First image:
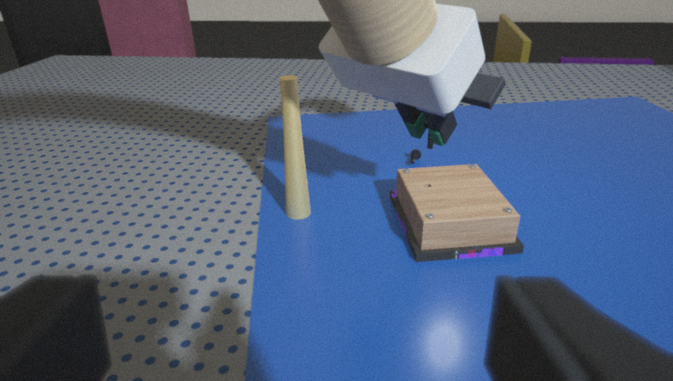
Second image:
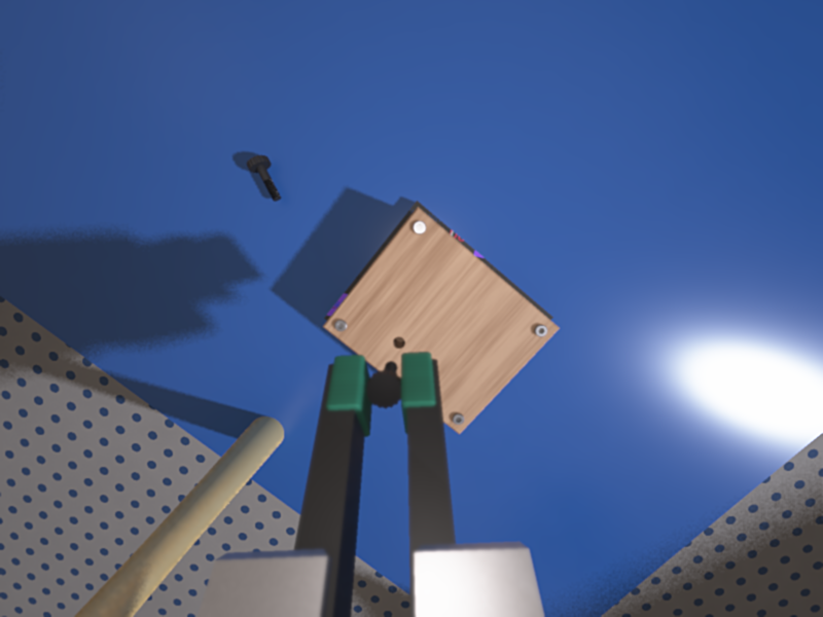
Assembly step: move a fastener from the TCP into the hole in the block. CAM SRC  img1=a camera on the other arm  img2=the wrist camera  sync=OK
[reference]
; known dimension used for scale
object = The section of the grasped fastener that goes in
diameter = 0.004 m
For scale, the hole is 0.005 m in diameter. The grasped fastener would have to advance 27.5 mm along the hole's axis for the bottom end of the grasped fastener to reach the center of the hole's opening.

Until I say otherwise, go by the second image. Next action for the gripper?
It's lined up and straight, so guide it straight in.
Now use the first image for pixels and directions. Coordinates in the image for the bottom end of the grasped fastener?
[429, 147]
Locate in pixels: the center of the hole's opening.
[427, 185]
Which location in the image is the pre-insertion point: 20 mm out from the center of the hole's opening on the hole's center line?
[429, 158]
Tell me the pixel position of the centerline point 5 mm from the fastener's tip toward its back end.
[430, 140]
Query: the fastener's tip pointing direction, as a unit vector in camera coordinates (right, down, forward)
[0.02, 0.87, 0.48]
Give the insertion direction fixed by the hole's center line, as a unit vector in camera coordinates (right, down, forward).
[0.02, 0.87, 0.49]
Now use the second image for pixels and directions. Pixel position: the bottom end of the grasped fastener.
[391, 366]
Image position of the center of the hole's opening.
[399, 342]
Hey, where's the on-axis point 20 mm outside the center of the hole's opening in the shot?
[394, 359]
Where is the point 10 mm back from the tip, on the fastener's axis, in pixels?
[387, 379]
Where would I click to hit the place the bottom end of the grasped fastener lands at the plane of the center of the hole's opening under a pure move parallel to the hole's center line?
[397, 342]
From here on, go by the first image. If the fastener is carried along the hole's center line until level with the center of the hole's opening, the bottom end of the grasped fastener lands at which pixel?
[426, 185]
